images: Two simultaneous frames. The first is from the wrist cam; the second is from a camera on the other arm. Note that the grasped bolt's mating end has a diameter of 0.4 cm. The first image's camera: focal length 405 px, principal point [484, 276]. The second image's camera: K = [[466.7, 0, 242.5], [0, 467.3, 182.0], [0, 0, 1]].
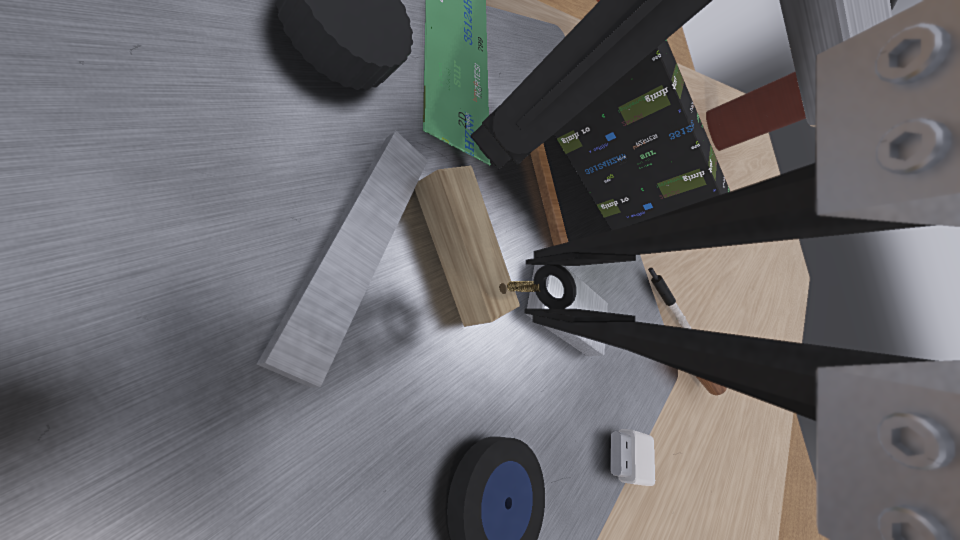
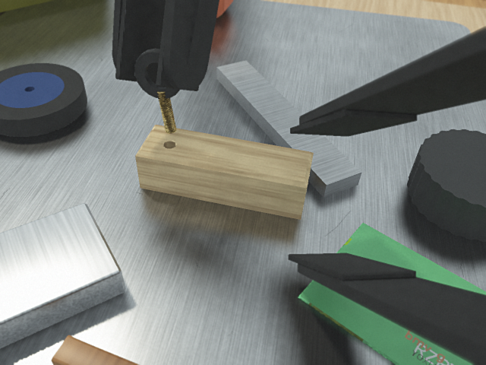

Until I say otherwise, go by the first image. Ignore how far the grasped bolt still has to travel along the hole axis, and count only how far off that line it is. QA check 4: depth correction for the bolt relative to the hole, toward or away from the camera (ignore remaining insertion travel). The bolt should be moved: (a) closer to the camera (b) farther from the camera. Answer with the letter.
b
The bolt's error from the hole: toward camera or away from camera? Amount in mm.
Toward camera, 1 mm.
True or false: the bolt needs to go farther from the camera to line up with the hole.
True
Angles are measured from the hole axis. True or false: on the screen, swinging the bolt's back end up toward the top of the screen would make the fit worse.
False
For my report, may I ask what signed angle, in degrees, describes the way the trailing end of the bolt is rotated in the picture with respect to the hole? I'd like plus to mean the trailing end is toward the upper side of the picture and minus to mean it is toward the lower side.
-10°
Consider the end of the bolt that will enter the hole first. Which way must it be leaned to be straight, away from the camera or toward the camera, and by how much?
Toward the camera, 5°
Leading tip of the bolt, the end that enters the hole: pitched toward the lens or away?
Away
